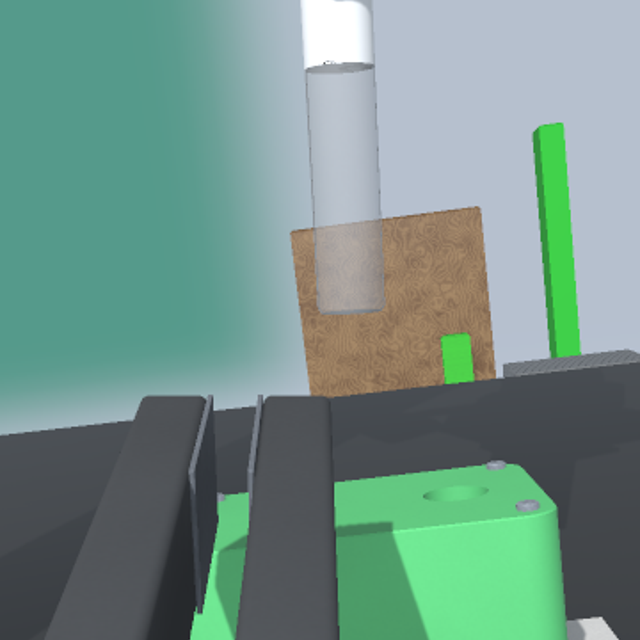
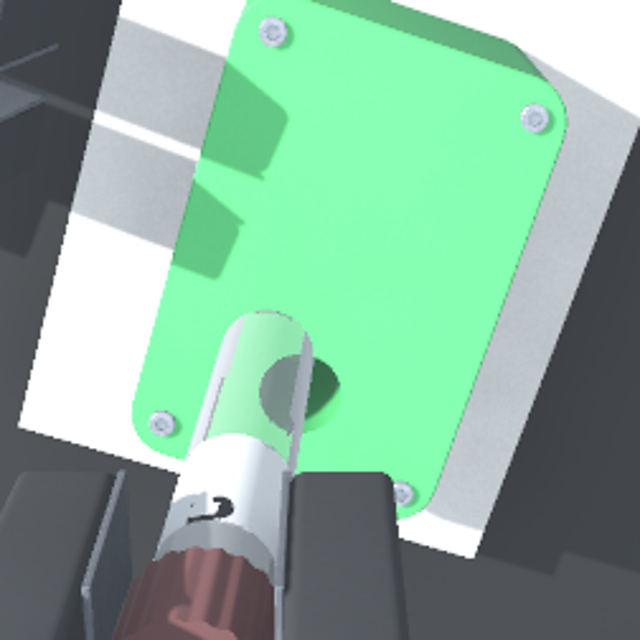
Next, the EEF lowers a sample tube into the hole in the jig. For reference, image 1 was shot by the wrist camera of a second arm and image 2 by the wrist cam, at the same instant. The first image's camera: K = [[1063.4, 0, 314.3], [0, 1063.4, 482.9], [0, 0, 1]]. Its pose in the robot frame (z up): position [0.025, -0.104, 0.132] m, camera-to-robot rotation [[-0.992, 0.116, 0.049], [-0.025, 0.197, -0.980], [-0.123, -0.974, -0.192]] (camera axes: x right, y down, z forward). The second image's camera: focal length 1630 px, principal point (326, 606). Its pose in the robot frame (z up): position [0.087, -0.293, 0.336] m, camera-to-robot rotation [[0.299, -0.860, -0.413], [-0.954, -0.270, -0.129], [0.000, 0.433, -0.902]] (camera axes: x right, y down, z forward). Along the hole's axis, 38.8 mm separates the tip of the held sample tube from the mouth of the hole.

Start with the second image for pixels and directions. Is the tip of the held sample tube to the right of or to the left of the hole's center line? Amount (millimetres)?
5.2 mm left

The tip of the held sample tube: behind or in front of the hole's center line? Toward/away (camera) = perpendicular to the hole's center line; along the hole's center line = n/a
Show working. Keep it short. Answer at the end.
The second image: tip at (267, 352), hole at (300, 394)
The first image: tip at (351, 311), hole at (455, 493)
Let g be the gap along the axis, d the offset away from the second image's camera, and s the offset to the right in the second image
s ≈ -5.2 mm
In the second image it looks -5.3 mm out along the axis: 0.31 g + 0.95 d + 0.03 s = -5.3
In the first image it looks 35.6 mm out along the axis: 0.98 g + 0.06 d + 0.21 s = 35.6
Solving: g = 38.5 mm, d = -18.0 mm
=> in front

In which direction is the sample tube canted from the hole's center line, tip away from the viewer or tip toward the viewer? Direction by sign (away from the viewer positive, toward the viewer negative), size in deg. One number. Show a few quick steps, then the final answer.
If it were straight, the sample tube would be seen about 17° from end-on
It's seen about 21° from end-on
Its tail end leans 21 - 17 = 4° away from the viewer, so its tip points toward the viewer
=> -4

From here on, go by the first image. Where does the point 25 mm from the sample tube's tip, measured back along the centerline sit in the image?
(344, 173)

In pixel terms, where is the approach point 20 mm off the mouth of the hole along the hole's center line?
(445, 395)

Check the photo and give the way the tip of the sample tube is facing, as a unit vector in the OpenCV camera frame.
[0.06, 0.97, 0.23]

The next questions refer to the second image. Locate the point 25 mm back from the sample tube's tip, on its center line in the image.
(251, 424)

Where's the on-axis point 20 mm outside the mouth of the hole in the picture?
(298, 436)

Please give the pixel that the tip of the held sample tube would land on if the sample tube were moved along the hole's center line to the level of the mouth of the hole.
(275, 279)

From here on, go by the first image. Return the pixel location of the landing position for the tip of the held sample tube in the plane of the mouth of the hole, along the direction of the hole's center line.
(374, 512)

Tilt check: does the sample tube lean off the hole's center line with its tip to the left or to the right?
left

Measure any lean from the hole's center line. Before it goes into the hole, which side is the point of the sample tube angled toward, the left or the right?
It's angled toward the left.
